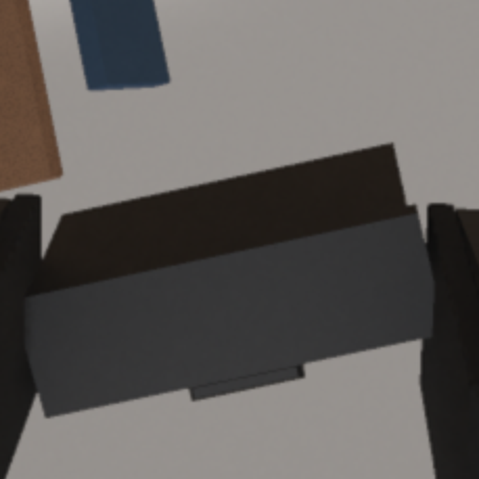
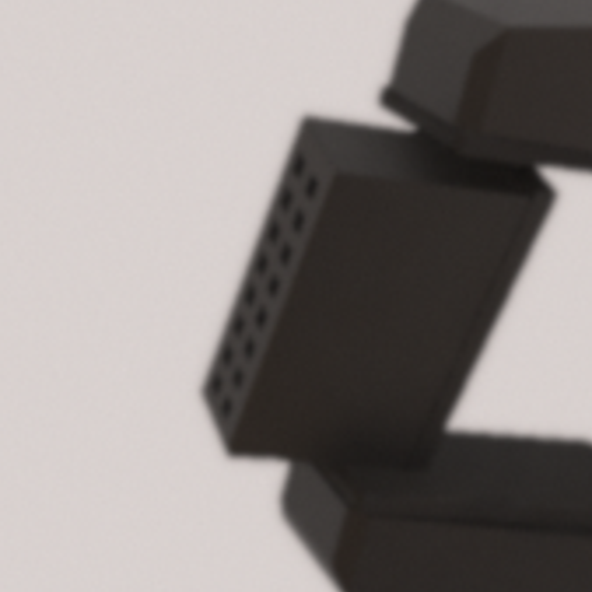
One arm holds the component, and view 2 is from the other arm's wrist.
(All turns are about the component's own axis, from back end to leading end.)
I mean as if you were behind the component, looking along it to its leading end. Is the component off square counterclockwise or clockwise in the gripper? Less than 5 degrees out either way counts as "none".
counterclockwise

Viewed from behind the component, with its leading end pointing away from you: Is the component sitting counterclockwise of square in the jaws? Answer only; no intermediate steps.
yes

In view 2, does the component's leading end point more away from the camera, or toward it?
toward
